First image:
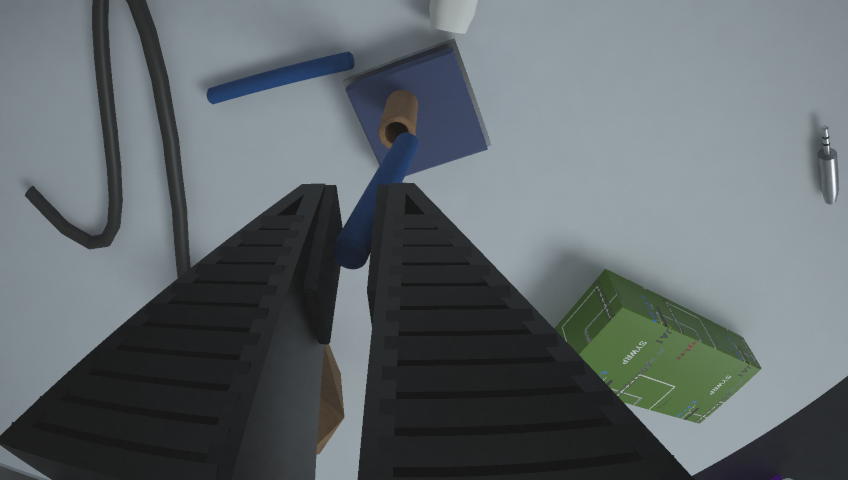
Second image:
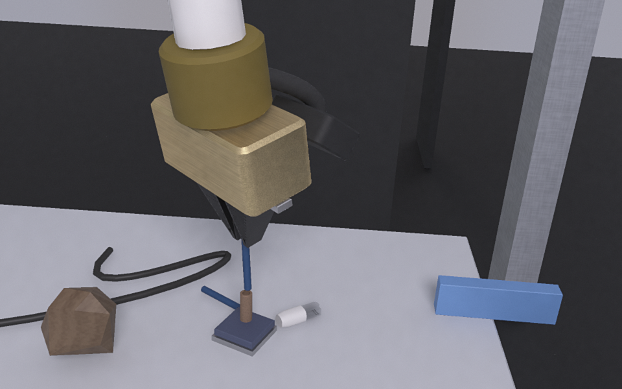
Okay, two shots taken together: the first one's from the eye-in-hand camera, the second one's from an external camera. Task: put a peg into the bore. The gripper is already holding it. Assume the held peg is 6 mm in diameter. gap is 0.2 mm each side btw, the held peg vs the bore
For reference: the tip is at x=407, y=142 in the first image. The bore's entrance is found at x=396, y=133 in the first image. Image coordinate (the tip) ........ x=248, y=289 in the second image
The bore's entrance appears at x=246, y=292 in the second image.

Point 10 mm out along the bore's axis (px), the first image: x=393, y=147
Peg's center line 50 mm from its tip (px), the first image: x=353, y=247
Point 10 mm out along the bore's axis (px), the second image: x=246, y=282
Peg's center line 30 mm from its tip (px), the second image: x=246, y=254
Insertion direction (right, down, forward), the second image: [-0.05, 0.90, 0.44]
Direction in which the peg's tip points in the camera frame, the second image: [0.02, 0.94, 0.33]
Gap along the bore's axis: 5.0 mm
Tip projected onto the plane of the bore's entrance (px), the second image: x=247, y=294
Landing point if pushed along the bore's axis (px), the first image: x=408, y=135

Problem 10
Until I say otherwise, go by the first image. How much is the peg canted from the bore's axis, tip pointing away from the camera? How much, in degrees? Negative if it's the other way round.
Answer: 0

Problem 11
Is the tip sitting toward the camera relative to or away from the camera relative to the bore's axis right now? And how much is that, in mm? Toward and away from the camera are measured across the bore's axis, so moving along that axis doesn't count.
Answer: Away, 0.1 mm

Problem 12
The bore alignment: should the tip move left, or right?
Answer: Left

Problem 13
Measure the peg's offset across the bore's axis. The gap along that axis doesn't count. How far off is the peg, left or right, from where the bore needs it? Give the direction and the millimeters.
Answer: 3.2 mm right

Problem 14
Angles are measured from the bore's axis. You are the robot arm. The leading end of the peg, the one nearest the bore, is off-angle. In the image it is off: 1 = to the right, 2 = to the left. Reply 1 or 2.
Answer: 1
